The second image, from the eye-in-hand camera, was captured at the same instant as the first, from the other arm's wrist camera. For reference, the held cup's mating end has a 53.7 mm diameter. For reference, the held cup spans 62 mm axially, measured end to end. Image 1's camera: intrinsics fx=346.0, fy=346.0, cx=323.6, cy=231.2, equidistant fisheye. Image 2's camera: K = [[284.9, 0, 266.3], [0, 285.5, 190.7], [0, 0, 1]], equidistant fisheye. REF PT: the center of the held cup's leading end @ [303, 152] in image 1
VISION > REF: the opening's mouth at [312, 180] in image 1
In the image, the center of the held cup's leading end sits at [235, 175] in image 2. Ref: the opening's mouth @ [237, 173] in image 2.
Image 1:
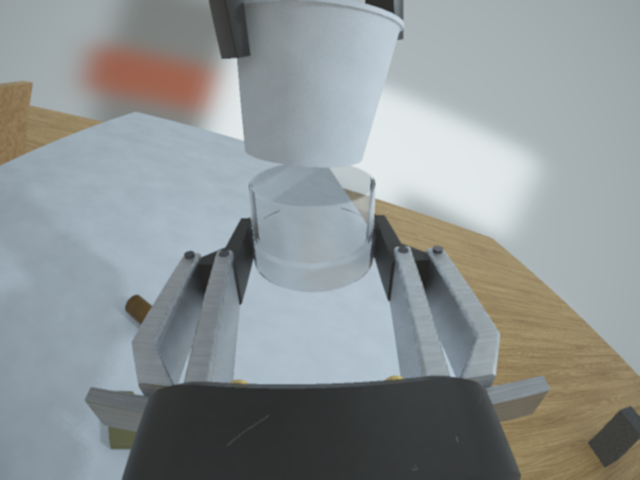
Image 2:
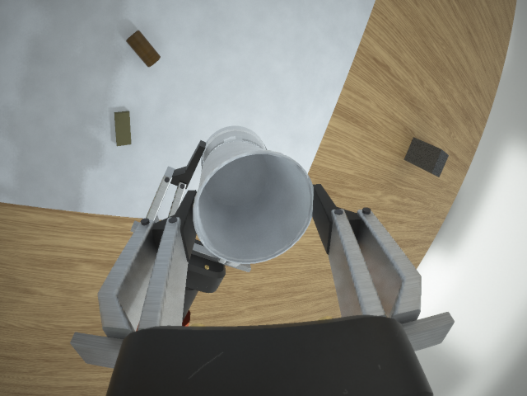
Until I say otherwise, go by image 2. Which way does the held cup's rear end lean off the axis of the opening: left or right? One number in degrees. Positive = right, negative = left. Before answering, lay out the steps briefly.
Leading end at [235, 175]
50 mm back along its center line: [251, 203]
If it were straight, that would be at [241, 205]
The difference has a component of 10.8 px right
At about 1.63 px/mm, that's 10.8 / 1.63 = 6.6 mm
Its rear end leans asin(6.6 / 50) = 8° that way, so its leading end points left
Answer: 8
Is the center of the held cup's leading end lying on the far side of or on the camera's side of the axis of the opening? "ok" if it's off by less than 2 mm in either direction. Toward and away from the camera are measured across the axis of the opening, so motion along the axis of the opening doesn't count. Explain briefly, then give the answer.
Image 2: leading end at [235, 175], opening at [237, 173]
Image 1: leading end at [303, 152], opening at [312, 180]
Let g be the gap along the axis, d the offset away from image 2's camera, and s the offset to the right in image 2
s ≈ -1.5 mm
In image 2 it looks 1.2 mm out along the axis: 0.37 g + 0.93 d + 0.01 s = 1.2
In image 1 it looks 13.1 mm out along the axis: 0.93 g - 0.29 d + 0.21 s = 13.1
Solving: g = 13.2 mm, d = -3.9 mm
Answer: camera's side
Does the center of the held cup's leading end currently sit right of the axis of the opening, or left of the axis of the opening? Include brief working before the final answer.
Leading end at [235, 175], opening at [237, 173]
Gap along the axis ≈ 13.1 mm
Pushed straight in, it lands at [234, 169]
Its miss has a component of 1.9 px left
Scale that way ≈ 1.22 px/mm
Offset = 1.9 / 1.22 = 1.6 mm
Answer: left
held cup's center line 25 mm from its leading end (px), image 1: [308, 97]
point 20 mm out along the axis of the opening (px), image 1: [311, 138]
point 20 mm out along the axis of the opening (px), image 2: [239, 183]
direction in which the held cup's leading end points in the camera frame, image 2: [-0.29, -0.40, 0.87]
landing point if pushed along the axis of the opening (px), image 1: [304, 178]
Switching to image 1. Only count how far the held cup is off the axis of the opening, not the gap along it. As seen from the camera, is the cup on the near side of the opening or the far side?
far
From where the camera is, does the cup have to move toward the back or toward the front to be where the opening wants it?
front
